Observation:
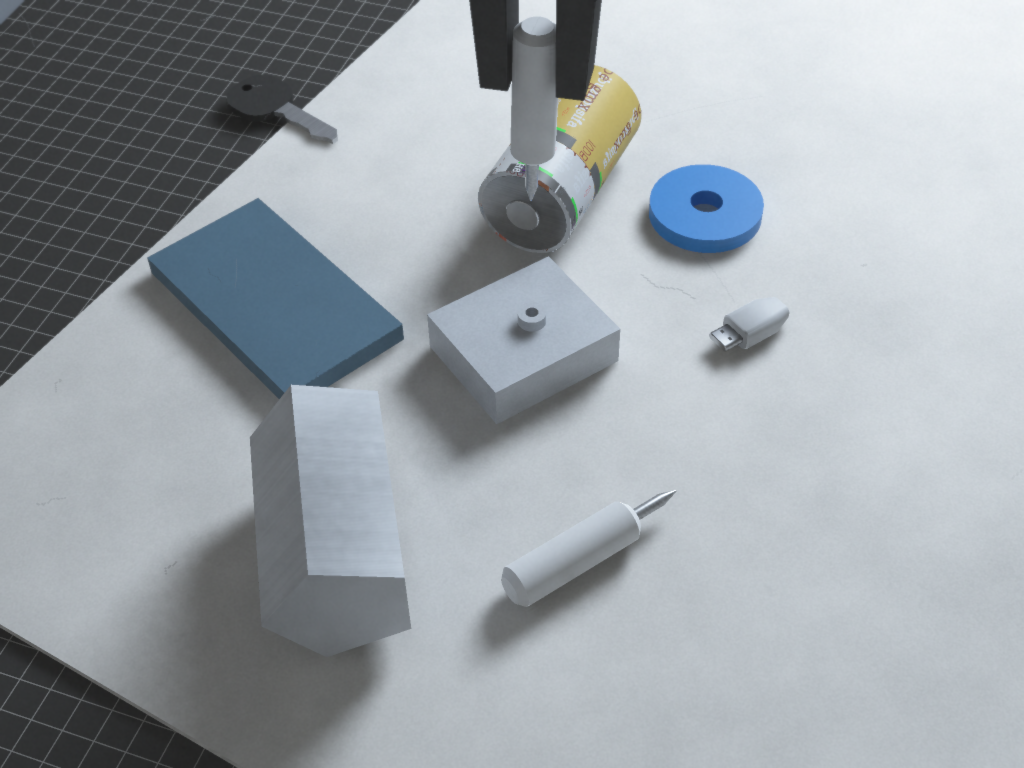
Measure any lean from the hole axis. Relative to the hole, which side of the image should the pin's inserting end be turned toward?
Right
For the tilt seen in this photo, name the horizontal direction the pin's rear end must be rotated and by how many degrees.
Left, 2.0°
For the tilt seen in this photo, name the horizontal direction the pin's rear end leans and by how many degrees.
Right, 2.0°
